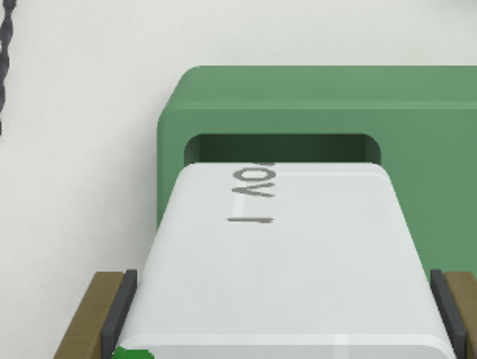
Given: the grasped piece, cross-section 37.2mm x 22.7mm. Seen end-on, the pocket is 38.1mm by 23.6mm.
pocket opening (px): [282, 194]
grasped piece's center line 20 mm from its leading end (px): [283, 282]
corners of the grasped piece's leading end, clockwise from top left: [181, 166], [385, 165], [385, 287], [181, 287]
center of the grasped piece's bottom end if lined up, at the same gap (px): [282, 225]
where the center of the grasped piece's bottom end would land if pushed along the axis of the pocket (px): [283, 195]
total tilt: 0°
